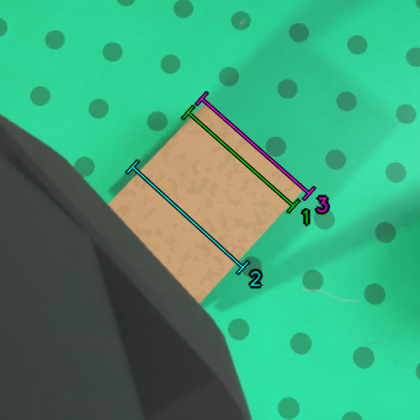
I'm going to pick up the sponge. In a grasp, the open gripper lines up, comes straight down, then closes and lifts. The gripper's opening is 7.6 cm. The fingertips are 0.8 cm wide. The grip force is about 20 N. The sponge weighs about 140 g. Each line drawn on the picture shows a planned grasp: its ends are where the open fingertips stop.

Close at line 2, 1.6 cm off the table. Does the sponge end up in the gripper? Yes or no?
Yes
